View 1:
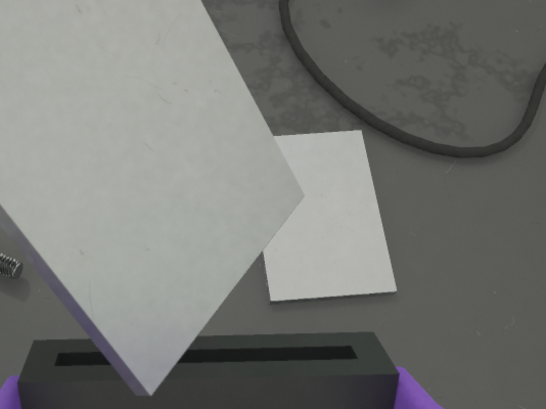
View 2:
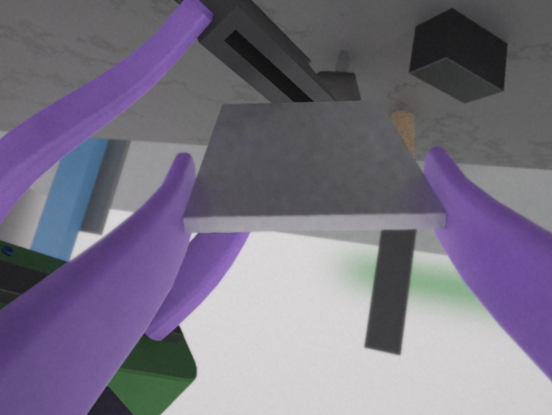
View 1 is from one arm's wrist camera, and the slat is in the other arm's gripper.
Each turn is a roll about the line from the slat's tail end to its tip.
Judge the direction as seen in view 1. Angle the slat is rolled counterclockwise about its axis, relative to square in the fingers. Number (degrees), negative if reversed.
0

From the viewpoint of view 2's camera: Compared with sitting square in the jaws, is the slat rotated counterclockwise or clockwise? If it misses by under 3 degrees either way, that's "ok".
ok

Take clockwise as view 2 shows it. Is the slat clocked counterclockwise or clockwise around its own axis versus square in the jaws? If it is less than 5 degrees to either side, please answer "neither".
neither
